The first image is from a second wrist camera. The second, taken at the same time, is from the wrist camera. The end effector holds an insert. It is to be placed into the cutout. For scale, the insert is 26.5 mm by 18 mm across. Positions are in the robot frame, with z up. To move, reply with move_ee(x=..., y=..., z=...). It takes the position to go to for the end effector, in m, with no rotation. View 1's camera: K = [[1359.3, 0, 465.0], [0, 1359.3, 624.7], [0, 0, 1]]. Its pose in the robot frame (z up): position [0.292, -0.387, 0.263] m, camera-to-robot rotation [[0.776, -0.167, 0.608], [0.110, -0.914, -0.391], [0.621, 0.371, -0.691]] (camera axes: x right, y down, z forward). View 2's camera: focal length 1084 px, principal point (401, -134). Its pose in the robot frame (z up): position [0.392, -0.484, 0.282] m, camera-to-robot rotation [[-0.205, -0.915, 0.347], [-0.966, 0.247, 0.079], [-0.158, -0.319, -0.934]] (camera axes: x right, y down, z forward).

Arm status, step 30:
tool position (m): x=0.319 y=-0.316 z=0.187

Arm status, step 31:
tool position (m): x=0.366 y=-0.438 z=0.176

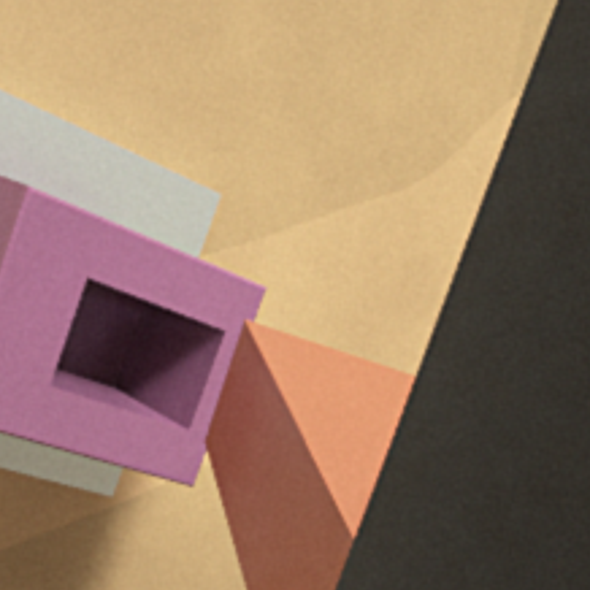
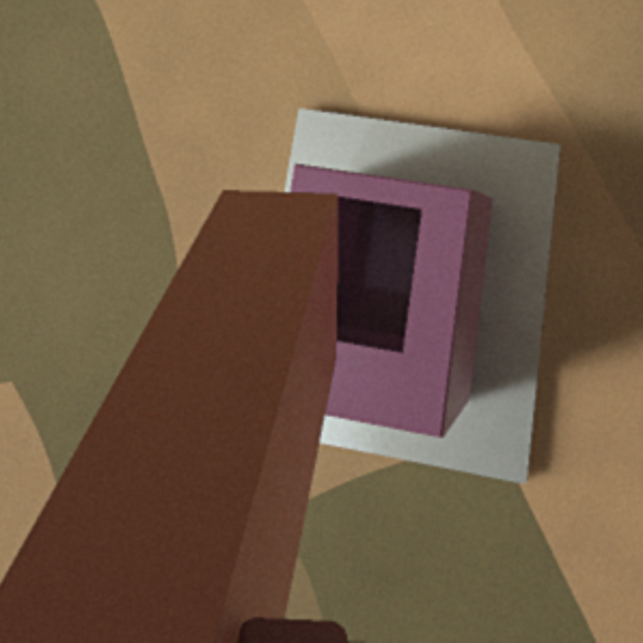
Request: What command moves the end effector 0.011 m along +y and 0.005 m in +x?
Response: move_ee(x=0.371, y=-0.427, z=0.176)
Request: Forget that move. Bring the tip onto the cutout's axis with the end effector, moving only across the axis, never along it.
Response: move_ee(x=0.364, y=-0.442, z=0.176)
